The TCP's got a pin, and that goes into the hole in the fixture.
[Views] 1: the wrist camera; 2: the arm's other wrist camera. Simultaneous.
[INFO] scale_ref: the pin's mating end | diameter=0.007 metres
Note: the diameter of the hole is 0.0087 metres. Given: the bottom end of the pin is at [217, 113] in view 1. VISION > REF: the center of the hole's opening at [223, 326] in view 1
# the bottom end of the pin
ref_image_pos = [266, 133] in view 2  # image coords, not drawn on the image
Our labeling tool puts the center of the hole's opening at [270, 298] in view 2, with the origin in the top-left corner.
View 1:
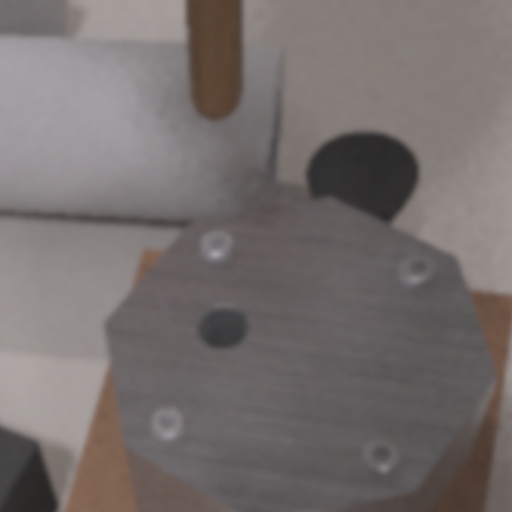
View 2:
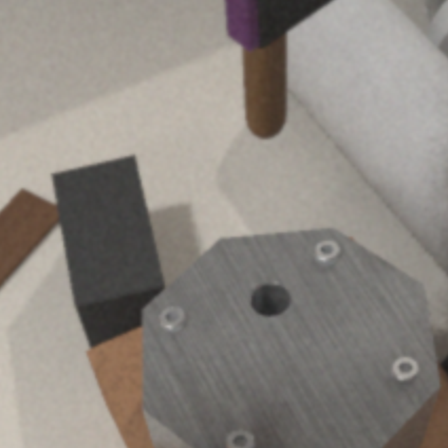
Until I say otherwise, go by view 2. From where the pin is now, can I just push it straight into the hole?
Yes. It's lined up and straight, so push it straight in.
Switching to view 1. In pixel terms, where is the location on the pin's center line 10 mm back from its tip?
[215, 41]
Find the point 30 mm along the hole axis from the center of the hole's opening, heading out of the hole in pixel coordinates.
[218, 181]
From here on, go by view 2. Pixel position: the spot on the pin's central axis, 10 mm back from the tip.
[265, 77]
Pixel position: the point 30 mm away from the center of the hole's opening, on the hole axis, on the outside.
[268, 186]
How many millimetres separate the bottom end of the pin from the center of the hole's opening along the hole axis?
41.1 mm
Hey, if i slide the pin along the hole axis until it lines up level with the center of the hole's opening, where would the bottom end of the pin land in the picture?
[270, 299]
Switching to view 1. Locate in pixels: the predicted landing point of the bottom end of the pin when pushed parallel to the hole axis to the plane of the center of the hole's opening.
[223, 327]
